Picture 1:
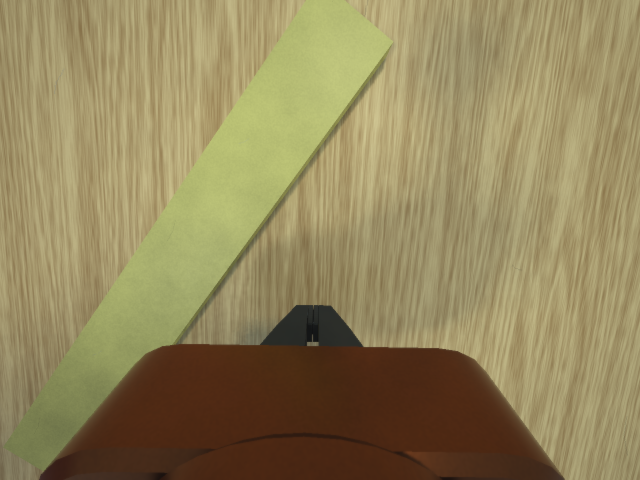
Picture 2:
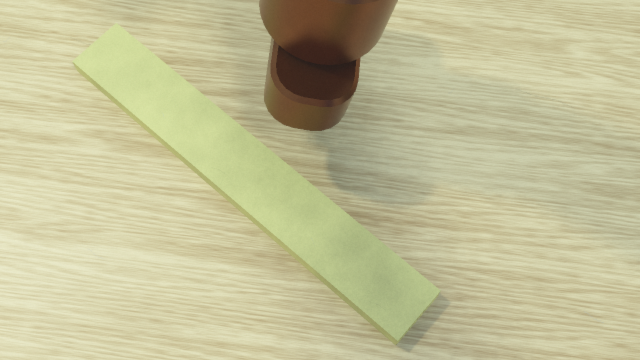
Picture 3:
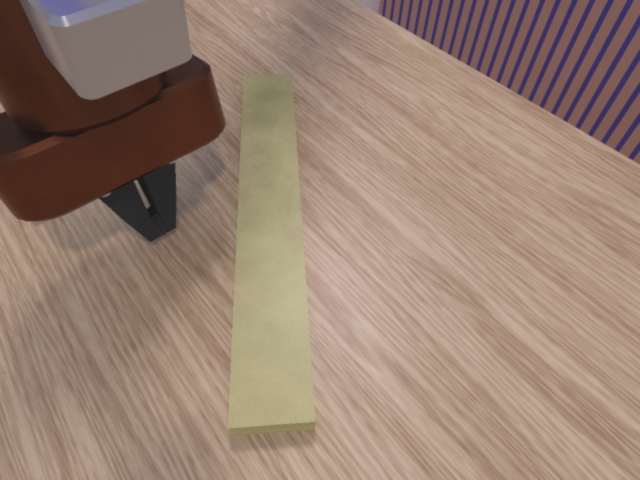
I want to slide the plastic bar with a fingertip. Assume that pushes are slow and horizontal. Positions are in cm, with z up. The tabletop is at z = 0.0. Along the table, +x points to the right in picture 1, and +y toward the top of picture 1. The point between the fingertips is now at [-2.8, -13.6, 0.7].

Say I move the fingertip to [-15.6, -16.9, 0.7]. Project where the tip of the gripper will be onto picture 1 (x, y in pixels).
[49, 377]

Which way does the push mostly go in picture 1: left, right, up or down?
left

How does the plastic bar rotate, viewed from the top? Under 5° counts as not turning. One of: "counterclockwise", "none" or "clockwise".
clockwise
